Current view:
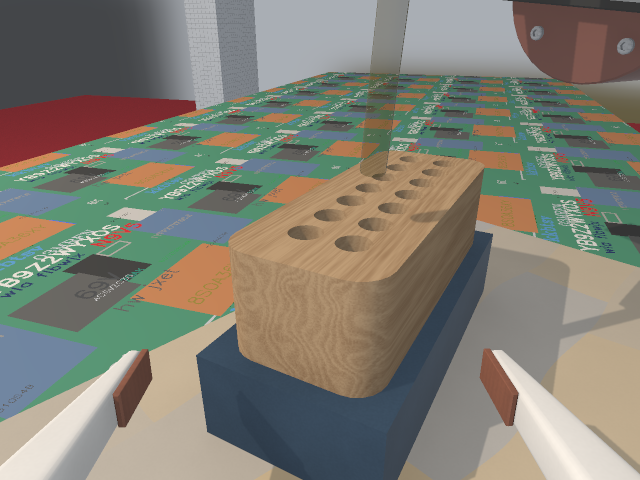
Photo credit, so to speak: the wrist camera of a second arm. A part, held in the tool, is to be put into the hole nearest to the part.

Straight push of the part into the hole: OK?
Not yet. Swing the part's tail end 4° left and 4° away from the camera, pivoting on its tip. Shift the part 2 mm right and 3 mm away from the camera. Then slide it straight in.
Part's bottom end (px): (372, 173)
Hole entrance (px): (375, 224)
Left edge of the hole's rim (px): (358, 223)
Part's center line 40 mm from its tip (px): (389, 30)
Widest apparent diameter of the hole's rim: 35 px
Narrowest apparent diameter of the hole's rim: 14 px
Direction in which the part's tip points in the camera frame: [-0.06, 0.86, 0.50]
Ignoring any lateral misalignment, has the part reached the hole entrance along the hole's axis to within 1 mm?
No
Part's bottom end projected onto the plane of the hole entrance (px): (369, 228)
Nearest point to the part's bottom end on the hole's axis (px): (378, 170)
